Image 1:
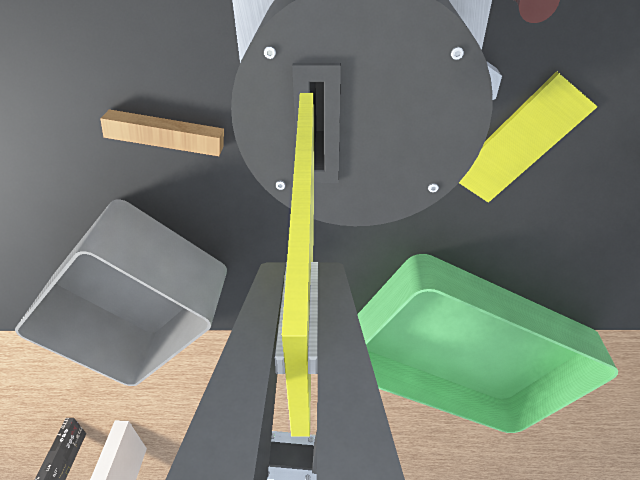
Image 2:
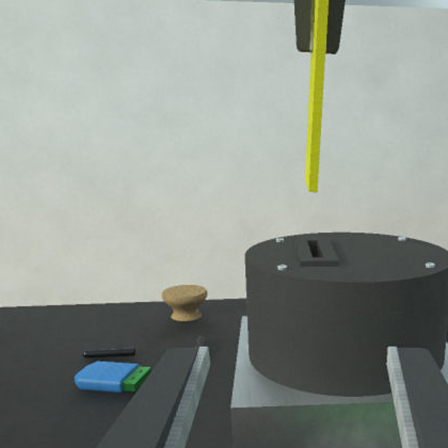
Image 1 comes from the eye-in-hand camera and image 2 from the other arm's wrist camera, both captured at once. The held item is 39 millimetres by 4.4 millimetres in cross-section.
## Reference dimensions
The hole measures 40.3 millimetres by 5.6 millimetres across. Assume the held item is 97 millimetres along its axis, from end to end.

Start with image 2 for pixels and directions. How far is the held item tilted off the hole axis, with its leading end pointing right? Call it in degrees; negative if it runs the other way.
-3
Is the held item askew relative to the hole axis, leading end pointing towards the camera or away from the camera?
Away
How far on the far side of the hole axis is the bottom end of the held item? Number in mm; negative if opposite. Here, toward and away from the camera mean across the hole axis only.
9.2
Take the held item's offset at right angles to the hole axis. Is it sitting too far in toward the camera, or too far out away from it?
Too far out away from it
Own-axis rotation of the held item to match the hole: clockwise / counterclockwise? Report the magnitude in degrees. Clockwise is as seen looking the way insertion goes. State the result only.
1° counterclockwise
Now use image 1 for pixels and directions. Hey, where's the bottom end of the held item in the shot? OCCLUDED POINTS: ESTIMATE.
(307, 144)
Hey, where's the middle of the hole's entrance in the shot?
(317, 129)
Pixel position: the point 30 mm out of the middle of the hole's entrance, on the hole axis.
(313, 166)
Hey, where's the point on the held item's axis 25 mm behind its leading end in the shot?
(306, 185)
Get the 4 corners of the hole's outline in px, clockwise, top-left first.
(309, 82), (323, 82), (324, 170), (311, 170)
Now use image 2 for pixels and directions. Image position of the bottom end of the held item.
(310, 185)
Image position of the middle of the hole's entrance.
(315, 248)
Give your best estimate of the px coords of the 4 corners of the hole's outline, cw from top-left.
(307, 240), (317, 239), (324, 257), (312, 257)
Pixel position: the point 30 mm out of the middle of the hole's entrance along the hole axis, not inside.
(315, 189)
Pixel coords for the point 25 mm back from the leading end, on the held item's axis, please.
(313, 135)
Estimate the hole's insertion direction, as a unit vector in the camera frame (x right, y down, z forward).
[-0.01, 0.94, 0.35]
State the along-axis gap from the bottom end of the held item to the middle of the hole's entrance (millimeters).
30.9
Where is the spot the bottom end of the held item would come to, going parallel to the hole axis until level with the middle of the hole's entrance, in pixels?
(310, 244)
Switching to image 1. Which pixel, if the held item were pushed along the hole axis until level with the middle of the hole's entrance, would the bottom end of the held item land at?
(312, 108)
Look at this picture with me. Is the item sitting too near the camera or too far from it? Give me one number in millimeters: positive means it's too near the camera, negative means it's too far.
+9.0 mm
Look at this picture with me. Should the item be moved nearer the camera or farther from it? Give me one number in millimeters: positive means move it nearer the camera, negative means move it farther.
-9.0 mm
